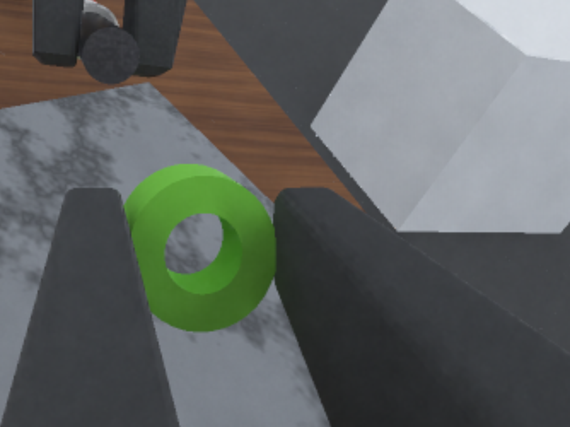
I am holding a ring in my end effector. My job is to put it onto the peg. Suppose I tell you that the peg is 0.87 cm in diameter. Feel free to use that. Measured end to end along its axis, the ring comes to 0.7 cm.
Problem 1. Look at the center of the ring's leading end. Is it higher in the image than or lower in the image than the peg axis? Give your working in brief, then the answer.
Leading end at [186, 236], peg at [110, 55]
Gap along the axis ≈ 10.9 mm
Pushed straight on, it lands at [173, 212]
Its miss has a component of 156.6 px down in the image
Scale that way ≈ 6.63 px/mm
Offset = 156.6 / 6.63 = 23.6 mm
Final answer: Lower

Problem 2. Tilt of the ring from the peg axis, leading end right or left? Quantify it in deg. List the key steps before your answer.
Leading end at [186, 236]
10 mm back along its center line: [211, 261]
If it were straight, that would be at [201, 262]
The difference has a component of 10.1 px right
At about 8.01 px/mm, that's 10.1 / 8.01 = 1.3 mm
Its rear end leans asin(1.3 / 10) = 7° that way, so its leading end points left
Final answer: 7 degrees left
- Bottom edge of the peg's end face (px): [111, 84]
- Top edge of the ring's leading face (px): [186, 163]
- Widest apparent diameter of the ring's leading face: 147 px
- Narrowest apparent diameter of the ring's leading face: 139 px
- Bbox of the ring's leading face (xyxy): [116, 163, 255, 309]
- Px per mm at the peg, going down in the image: 6.6
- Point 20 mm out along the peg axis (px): [125, 71]
